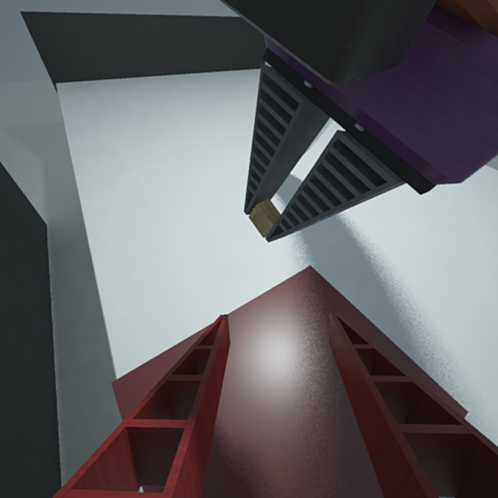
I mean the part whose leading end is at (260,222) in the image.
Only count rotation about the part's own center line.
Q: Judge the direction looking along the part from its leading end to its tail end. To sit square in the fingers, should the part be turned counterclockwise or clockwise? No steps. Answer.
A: counterclockwise
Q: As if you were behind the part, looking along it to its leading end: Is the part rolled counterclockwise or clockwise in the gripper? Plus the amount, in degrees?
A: counterclockwise, 13°
